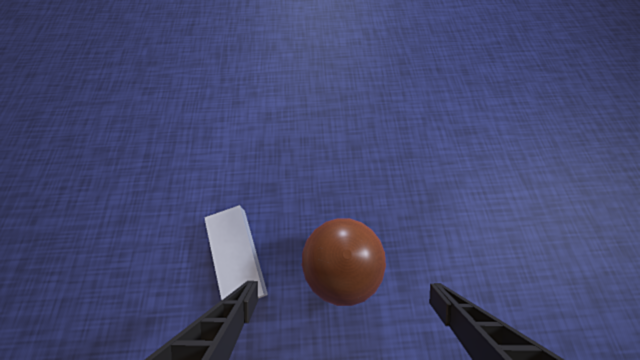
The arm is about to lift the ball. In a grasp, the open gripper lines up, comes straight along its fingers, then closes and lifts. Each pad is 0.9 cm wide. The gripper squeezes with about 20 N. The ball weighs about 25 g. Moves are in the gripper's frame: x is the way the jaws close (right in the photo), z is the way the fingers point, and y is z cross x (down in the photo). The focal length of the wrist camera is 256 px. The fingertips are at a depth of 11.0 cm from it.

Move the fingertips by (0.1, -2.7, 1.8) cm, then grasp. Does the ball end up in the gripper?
No

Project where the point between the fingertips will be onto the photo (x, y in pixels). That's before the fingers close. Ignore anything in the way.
(344, 218)

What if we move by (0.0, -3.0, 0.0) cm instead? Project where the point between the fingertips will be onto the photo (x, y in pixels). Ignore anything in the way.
(345, 224)

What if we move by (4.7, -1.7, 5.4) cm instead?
(411, 220)
